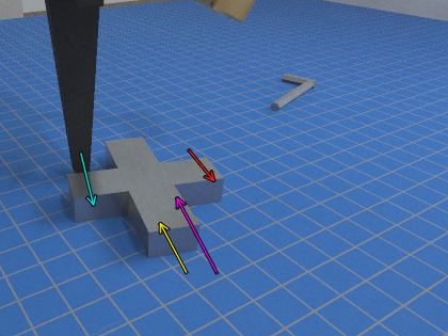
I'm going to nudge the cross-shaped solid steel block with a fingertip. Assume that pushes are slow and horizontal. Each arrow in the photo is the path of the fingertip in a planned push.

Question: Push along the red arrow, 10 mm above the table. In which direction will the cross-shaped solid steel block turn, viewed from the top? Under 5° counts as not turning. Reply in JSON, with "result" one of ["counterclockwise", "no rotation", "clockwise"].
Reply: {"result": "clockwise"}
